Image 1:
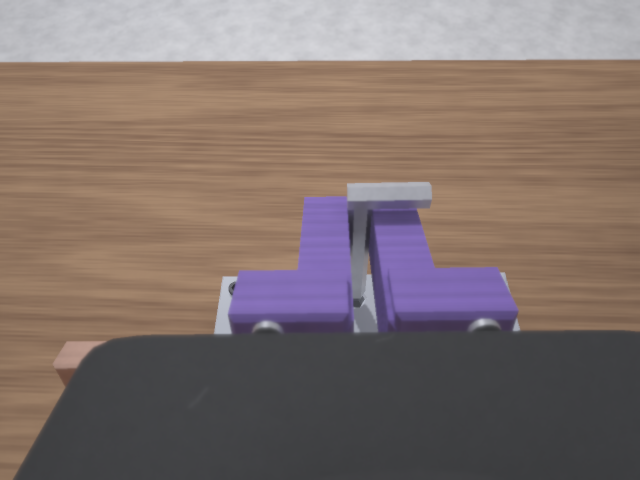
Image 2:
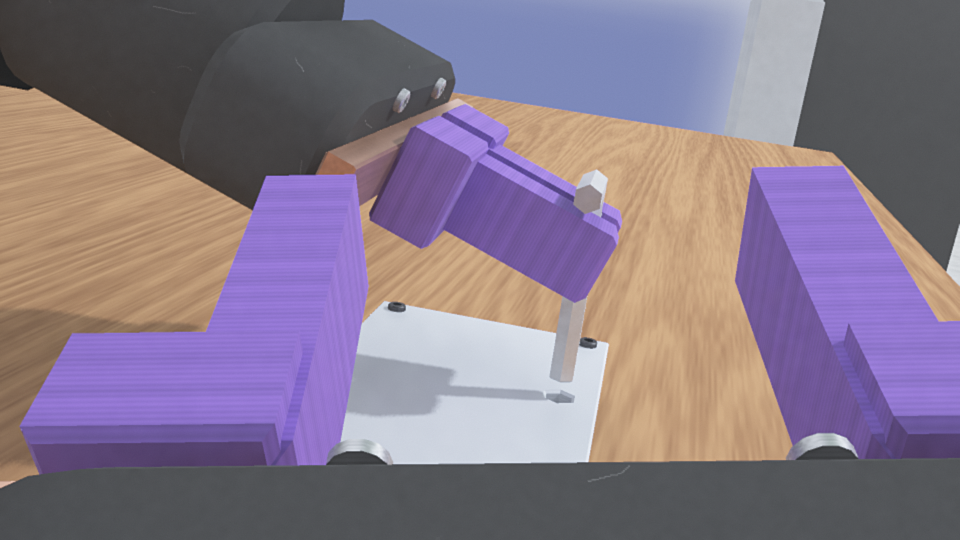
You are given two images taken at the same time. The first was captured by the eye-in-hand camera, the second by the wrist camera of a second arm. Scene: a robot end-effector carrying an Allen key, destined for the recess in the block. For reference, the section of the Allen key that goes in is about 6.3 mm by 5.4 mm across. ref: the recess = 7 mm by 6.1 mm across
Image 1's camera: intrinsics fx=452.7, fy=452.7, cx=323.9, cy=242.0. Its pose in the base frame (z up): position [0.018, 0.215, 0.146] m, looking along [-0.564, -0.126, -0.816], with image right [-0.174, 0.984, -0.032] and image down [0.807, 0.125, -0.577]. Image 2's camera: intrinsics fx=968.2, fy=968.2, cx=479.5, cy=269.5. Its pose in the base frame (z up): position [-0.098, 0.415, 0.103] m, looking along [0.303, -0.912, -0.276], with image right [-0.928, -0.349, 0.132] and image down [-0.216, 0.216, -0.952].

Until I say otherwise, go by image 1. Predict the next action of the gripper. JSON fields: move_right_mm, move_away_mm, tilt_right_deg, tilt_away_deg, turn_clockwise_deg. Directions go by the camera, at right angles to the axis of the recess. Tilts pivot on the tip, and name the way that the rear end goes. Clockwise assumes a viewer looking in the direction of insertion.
{"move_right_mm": -0.3, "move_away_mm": 0.1, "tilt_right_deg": 0, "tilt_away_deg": 0, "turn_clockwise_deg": 0}

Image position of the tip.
(355, 291)

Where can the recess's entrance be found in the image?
(354, 298)

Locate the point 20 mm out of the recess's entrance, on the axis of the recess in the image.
(355, 265)

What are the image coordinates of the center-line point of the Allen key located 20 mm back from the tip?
(357, 256)

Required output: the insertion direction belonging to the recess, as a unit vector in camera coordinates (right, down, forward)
[0.03, 0.58, 0.82]

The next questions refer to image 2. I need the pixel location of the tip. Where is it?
(561, 378)

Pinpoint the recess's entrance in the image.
(558, 396)

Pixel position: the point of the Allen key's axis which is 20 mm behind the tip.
(574, 297)

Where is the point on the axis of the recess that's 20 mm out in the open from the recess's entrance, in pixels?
(572, 316)

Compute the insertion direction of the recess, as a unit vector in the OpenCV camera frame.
[-0.13, 0.95, 0.28]

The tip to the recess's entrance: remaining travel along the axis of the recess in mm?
5 mm

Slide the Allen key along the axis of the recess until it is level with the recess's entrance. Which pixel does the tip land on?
(558, 396)

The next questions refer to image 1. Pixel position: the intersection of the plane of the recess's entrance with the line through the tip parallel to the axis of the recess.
(354, 298)

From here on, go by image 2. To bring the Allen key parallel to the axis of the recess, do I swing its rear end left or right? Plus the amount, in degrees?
0°
